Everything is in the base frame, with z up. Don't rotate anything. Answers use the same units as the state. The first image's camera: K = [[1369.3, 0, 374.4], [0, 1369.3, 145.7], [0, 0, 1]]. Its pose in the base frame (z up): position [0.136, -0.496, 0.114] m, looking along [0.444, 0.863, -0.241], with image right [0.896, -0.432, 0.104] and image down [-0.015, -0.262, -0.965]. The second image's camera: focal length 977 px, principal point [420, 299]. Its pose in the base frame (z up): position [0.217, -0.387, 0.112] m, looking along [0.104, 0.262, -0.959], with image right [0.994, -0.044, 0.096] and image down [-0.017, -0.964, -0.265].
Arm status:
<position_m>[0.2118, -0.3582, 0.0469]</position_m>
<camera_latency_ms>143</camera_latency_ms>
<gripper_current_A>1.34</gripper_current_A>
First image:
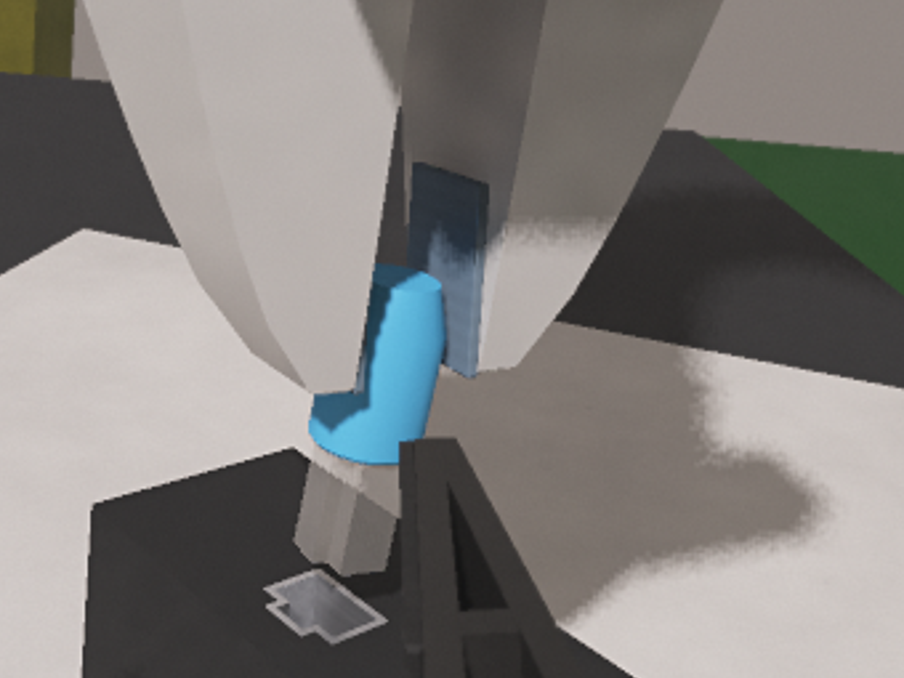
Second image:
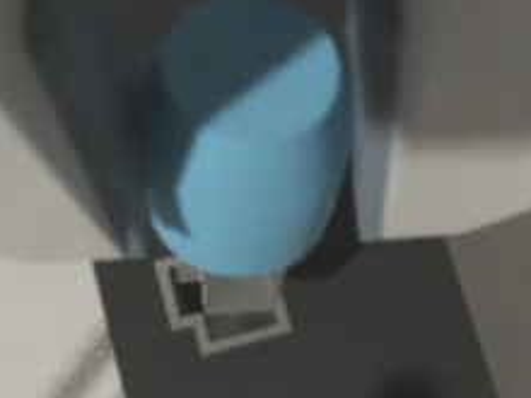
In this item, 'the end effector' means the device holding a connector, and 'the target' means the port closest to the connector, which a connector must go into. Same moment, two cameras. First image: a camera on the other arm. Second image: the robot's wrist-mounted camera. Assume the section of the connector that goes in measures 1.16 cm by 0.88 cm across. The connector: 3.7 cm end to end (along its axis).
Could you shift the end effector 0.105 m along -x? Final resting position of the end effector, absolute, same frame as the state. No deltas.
[0.1068, -0.3582, 0.0469]
